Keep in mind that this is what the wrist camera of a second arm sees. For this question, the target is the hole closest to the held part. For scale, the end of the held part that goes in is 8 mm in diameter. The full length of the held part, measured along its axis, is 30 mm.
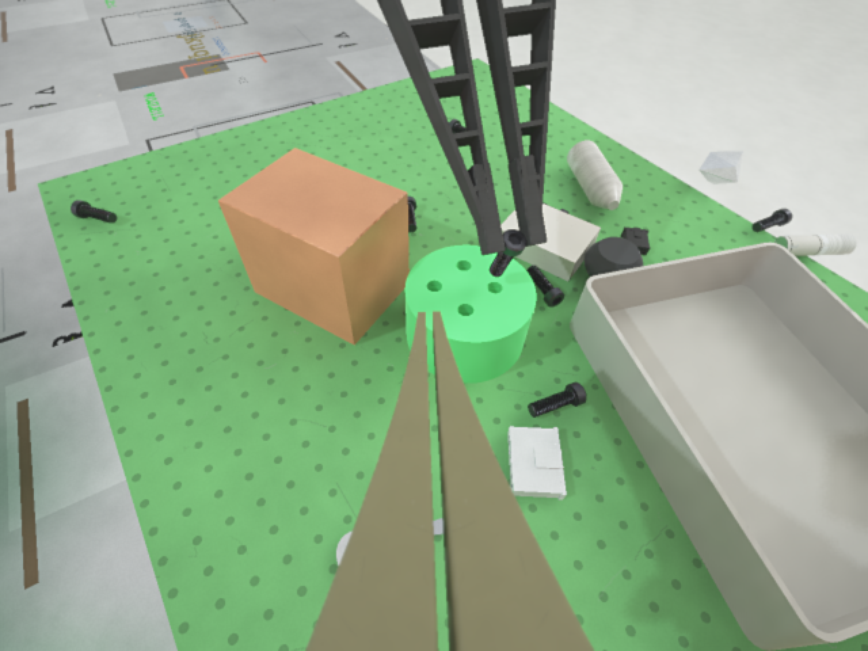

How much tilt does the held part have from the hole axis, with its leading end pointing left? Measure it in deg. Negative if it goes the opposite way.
12

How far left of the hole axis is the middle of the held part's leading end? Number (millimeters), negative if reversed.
1

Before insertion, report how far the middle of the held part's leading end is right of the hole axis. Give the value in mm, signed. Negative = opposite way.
-1

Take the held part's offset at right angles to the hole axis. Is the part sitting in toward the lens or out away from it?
out

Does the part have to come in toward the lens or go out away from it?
in

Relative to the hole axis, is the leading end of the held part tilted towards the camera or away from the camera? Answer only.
away

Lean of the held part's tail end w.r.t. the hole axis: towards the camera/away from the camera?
towards

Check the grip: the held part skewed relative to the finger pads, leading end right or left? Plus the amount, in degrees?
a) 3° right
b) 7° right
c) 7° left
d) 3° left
c

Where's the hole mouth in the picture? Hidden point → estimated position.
(494, 287)

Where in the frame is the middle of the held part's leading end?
(496, 271)

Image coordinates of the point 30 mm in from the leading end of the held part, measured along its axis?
(514, 239)

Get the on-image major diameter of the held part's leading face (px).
15 px

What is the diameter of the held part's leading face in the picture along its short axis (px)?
12 px

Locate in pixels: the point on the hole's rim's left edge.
(487, 286)

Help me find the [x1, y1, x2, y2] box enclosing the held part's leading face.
[489, 264, 502, 277]

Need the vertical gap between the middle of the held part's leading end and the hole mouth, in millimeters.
11 mm

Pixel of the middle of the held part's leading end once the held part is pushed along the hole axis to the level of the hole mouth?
(493, 284)
